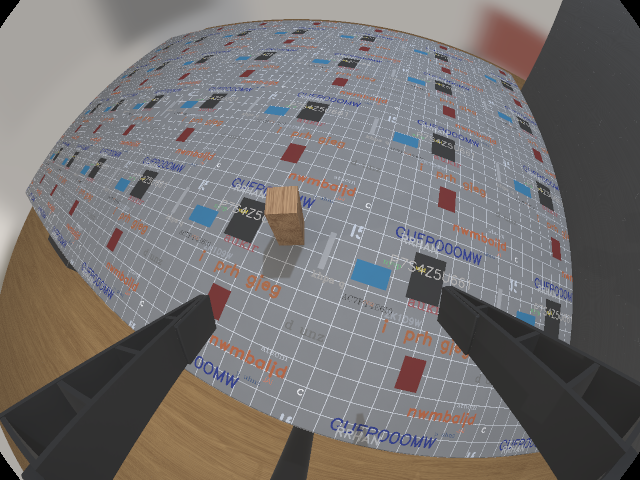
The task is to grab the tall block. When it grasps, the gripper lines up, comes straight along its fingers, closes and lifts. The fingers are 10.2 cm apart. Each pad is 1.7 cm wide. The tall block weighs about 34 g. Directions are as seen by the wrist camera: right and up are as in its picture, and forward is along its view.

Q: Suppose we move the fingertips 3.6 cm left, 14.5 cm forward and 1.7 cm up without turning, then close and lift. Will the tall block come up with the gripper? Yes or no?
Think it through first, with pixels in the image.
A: Open fingertips: [240, 254] and [337, 251]
Their height above the table: 1.8 cm
Way in: clear.
Between the pads: nothing. They close 1.2 cm to the side of it.
Answer: No

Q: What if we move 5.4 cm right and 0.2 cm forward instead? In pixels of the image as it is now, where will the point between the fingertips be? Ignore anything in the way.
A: [442, 305]

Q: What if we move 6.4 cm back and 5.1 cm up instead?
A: [338, 105]
